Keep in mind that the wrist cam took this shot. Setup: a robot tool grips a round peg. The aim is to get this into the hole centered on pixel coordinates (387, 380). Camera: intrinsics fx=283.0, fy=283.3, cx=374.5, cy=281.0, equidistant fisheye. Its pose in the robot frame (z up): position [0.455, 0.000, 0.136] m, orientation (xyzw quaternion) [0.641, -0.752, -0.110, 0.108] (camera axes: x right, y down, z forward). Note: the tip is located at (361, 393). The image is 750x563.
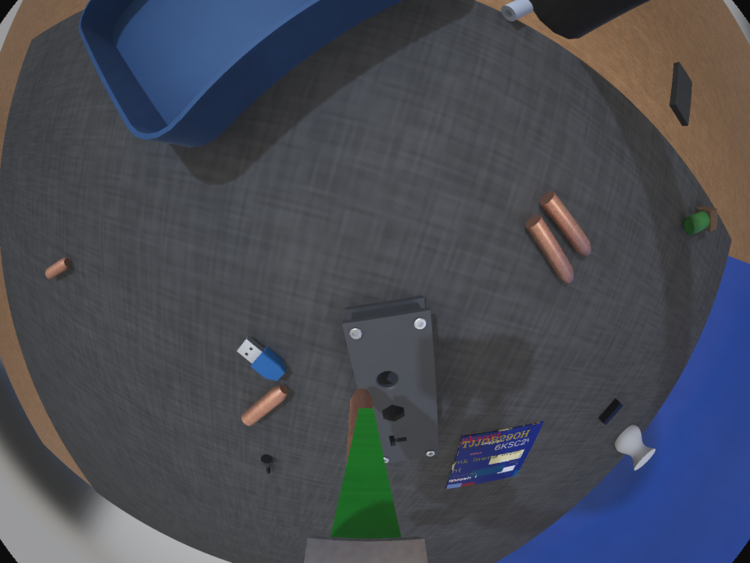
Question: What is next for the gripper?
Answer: Tilt the round peg's tail end 3° away from the camera, pivoting on its tip. Move the round peg 13.0 mm right and 1.7 mm away from the camera. Then slide it straight in.
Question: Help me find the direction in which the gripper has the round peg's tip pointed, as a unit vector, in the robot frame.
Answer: [-0.05, 0.02, -1.00]
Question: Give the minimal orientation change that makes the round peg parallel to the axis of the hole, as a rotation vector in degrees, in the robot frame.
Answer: [-1, -3, 0]
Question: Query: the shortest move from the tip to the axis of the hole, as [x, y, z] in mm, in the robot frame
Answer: [-3.3, -12.7, 0.0]
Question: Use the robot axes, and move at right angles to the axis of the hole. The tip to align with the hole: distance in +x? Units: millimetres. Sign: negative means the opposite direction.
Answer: -3.3
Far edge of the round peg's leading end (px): (362, 399)
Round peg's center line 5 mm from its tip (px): (361, 400)
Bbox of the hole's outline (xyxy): [377, 372, 398, 388]
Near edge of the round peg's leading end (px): (361, 388)
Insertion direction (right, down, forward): [-0.02, -0.30, 0.95]
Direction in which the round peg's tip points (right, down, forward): [-0.03, -0.25, 0.97]
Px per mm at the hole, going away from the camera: 1.5
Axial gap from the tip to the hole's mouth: 12.0 mm
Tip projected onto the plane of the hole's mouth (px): (362, 378)
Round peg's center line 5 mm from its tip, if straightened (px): (361, 400)
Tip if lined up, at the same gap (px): (389, 395)
